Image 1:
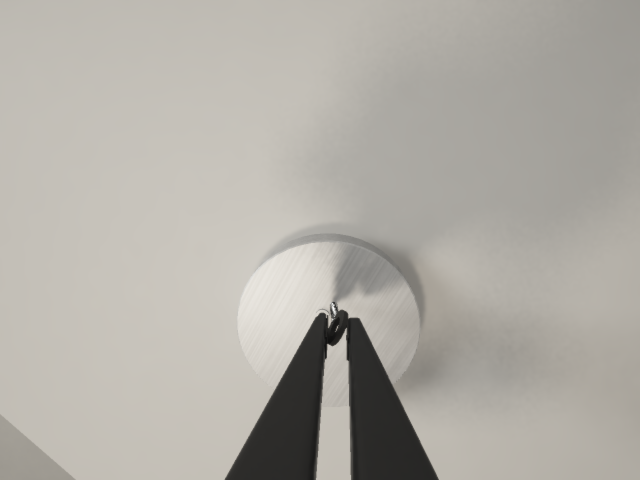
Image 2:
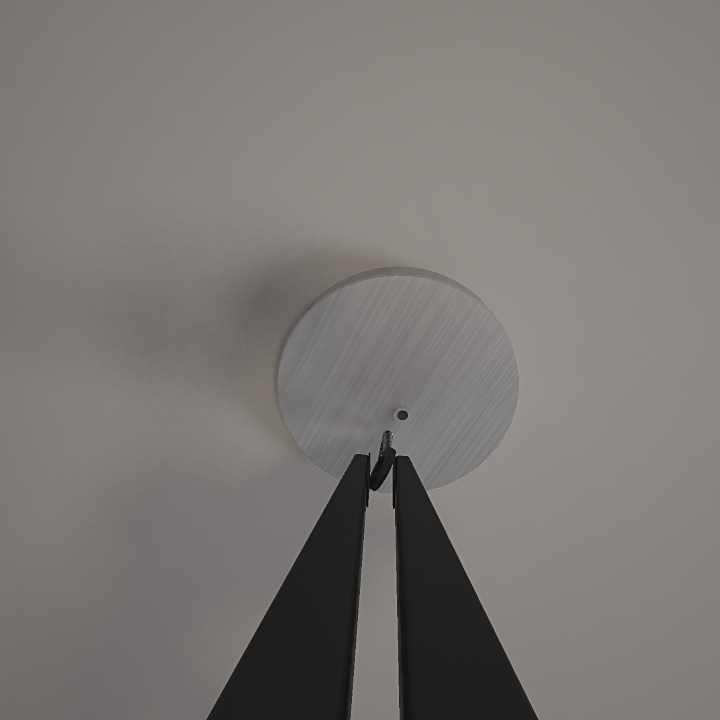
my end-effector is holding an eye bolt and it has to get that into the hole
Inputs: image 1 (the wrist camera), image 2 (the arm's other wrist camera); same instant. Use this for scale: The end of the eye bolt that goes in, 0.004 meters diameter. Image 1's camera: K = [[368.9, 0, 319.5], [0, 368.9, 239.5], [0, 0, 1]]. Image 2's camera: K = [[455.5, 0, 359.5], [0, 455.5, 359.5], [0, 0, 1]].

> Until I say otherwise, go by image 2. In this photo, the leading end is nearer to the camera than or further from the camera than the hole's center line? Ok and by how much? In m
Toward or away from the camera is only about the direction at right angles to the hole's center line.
Further, 0.007 m
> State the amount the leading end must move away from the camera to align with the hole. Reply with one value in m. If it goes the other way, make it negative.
-0.007
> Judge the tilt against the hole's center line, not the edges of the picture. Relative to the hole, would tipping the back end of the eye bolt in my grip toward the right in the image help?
Yes
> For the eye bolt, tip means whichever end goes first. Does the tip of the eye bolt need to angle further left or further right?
Further left
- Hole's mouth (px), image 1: [322, 316]
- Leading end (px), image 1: [333, 305]
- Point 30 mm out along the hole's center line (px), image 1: [318, 349]
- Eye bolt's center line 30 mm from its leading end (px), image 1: [338, 336]
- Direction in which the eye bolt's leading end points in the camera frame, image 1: [-0.04, -0.26, 0.97]
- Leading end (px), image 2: [388, 434]
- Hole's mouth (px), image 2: [402, 415]
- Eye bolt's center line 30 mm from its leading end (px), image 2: [379, 481]
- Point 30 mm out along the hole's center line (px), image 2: [405, 459]
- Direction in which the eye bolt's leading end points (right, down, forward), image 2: [0.15, -0.37, 0.92]
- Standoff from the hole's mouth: 0.002 m
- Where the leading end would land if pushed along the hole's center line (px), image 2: [388, 431]
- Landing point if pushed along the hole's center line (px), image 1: [333, 303]
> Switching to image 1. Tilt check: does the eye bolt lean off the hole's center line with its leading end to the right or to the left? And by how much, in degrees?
Left, 5°
